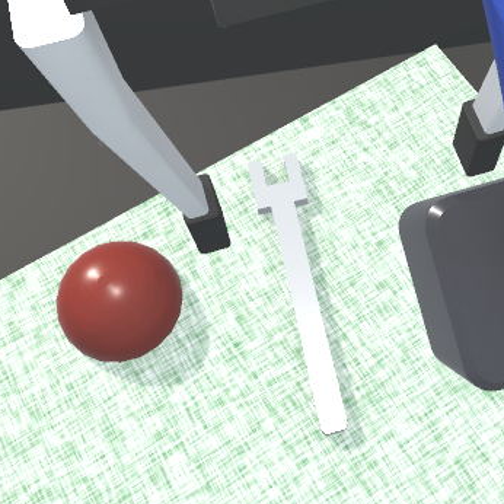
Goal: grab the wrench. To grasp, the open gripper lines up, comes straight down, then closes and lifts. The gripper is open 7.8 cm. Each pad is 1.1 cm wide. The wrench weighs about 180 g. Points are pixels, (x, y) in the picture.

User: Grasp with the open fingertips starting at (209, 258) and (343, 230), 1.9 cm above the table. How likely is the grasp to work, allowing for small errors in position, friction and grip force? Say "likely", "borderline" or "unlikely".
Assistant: unlikely
